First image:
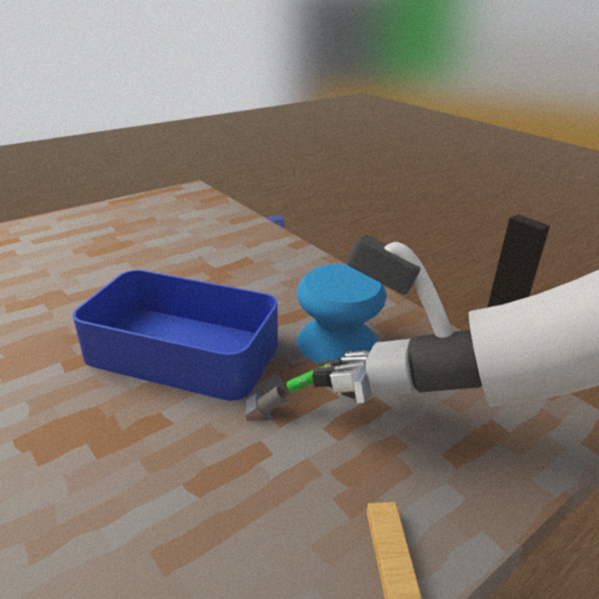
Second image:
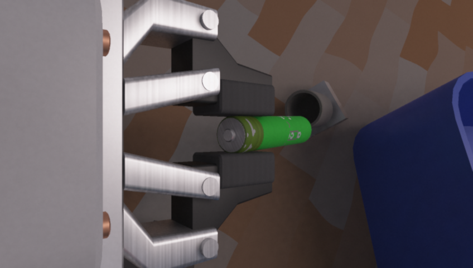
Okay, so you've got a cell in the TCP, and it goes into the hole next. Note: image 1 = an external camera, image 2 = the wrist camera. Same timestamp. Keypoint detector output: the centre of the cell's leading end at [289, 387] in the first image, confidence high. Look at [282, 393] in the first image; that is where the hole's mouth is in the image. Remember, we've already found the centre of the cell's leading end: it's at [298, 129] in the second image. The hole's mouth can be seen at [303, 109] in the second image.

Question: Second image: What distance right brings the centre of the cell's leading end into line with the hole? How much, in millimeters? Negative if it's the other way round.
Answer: 0.0
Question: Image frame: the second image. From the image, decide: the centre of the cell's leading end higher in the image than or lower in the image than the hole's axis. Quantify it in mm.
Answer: lower, 8.0 mm
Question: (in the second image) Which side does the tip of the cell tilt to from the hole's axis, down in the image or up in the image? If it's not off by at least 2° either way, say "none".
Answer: none
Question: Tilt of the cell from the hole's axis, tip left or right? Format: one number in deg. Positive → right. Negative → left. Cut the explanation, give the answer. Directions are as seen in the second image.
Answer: 10.0
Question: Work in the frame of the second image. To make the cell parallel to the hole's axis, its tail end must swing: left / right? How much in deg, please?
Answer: right, 10.0°
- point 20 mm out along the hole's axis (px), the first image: [299, 381]
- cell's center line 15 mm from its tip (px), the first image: [303, 380]
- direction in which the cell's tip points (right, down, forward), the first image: [-0.85, 0.43, 0.31]
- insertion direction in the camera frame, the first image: [-0.76, 0.58, 0.30]
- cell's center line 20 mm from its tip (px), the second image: [273, 131]
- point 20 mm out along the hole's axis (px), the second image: [288, 108]
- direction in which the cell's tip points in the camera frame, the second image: [0.58, -0.05, 0.81]
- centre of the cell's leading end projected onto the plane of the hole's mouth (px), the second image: [302, 129]
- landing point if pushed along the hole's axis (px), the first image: [284, 390]
